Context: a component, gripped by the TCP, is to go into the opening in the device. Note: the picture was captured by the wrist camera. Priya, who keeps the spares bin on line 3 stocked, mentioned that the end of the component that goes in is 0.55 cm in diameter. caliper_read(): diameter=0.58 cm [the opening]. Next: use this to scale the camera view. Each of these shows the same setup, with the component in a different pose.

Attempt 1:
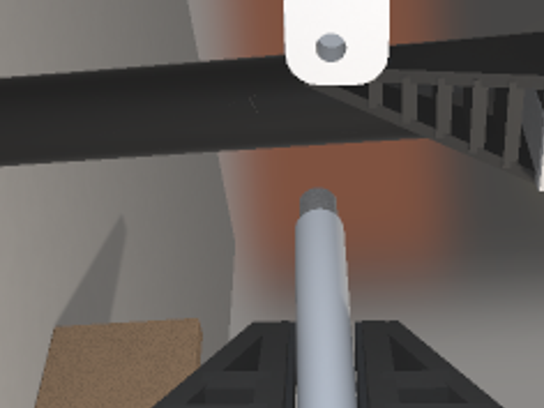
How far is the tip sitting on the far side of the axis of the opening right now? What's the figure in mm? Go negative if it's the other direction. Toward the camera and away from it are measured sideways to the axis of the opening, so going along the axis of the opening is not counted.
3.0
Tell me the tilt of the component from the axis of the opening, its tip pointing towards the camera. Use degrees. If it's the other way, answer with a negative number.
5
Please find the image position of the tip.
(317, 201)
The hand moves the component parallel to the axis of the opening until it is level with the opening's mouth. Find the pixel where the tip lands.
(326, 62)
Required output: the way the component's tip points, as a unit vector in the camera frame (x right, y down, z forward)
[-0.02, -0.65, 0.76]
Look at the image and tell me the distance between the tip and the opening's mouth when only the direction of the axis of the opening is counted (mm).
47.8

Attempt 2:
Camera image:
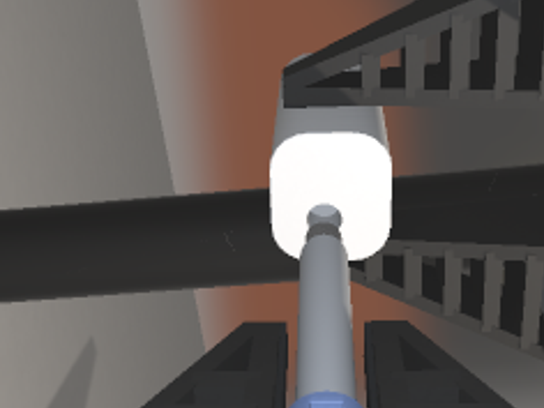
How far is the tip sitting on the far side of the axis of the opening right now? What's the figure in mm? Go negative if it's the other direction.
-3.0
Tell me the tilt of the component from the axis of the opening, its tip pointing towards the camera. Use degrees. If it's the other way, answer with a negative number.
0
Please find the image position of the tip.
(323, 237)
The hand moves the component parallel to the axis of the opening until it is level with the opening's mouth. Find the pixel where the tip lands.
(323, 203)
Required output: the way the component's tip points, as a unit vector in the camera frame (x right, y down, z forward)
[0.01, -0.47, 0.88]
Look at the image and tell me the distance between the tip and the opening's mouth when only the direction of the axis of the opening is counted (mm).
11.6
